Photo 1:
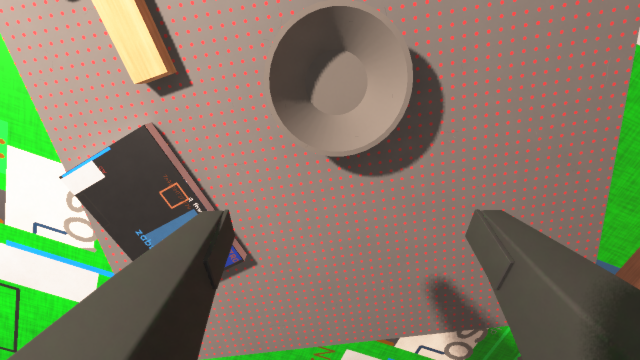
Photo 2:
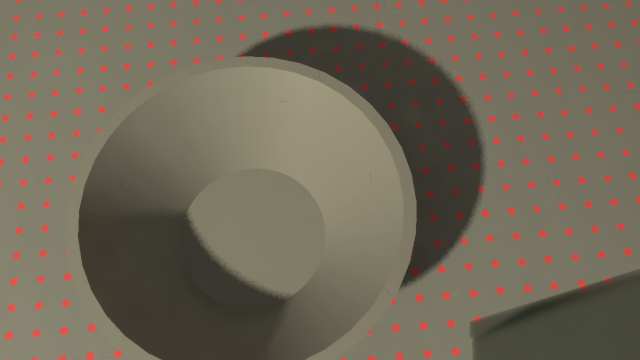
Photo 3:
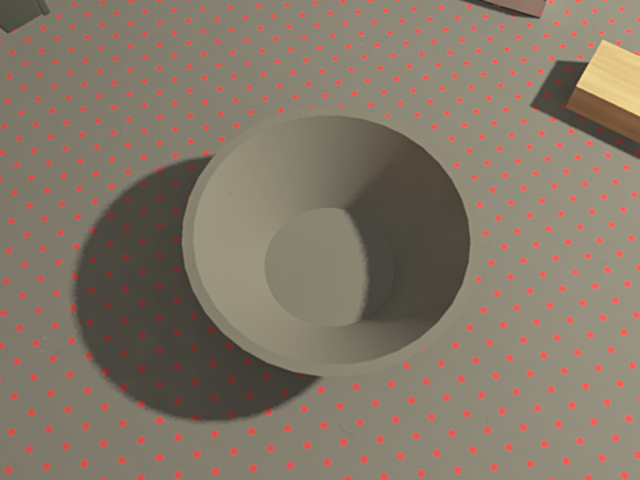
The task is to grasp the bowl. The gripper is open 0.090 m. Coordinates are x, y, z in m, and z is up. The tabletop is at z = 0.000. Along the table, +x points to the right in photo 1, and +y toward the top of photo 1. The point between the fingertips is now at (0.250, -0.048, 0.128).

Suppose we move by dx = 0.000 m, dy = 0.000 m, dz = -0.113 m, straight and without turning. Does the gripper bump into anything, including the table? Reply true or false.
false
